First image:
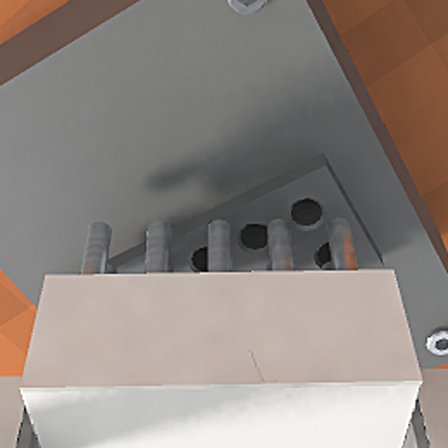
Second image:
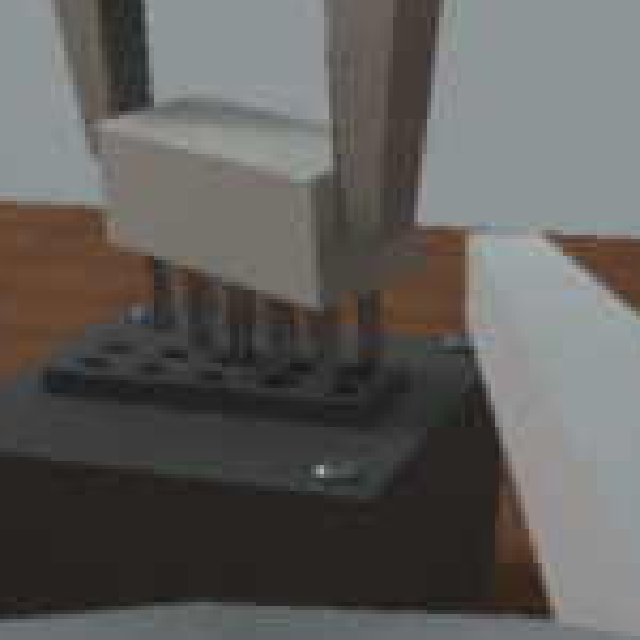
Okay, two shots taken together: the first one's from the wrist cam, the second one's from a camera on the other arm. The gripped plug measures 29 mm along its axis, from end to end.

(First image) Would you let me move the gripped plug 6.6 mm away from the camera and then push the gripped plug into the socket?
Not yet. Tilt the gripped plug's rear end 2.5° left and 8.8° toward the camera, pivoting on its leading end. Twist it 30.1° counterclockwise, as seen from its rear end. Then make that move, and push it straight in.
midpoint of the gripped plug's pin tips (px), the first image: [219, 250]
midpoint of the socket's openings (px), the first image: [220, 281]
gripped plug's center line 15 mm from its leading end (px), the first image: [220, 334]
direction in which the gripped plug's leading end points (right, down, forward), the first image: [-0.02, -0.68, 0.73]
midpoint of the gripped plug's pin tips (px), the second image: [264, 347]
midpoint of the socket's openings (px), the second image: [226, 367]
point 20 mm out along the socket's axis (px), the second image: [229, 214]
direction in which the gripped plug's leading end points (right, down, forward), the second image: [0.08, 0.95, 0.30]
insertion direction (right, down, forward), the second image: [-0.02, 0.98, 0.18]
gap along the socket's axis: 1.6 mm
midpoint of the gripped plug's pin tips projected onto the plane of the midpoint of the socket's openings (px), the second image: [264, 359]
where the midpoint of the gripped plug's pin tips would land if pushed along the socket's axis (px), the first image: [219, 243]

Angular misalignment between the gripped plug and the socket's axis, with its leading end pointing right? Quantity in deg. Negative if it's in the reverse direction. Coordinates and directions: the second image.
5.3

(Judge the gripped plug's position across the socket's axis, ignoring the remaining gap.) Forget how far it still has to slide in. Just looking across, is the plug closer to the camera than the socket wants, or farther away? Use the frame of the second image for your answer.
farther away

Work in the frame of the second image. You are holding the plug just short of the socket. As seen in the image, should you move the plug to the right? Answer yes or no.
No

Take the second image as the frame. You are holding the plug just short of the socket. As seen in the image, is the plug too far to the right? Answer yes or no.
Yes
